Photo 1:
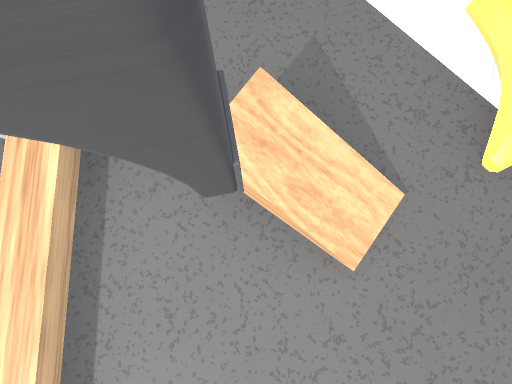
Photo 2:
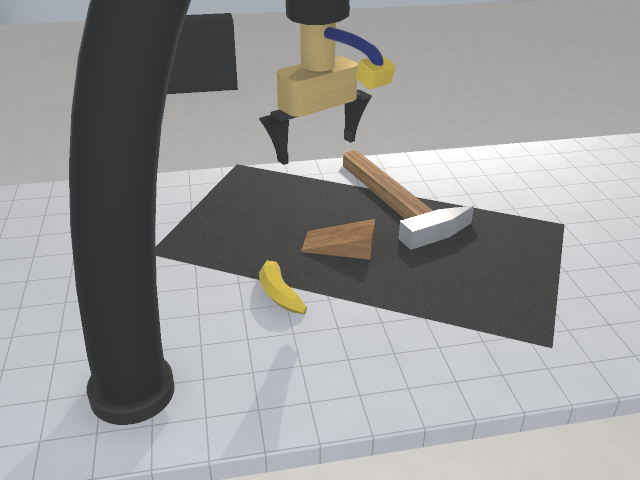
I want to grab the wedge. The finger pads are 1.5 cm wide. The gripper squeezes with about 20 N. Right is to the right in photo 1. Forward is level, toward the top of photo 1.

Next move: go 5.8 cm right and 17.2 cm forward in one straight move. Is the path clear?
Yes.
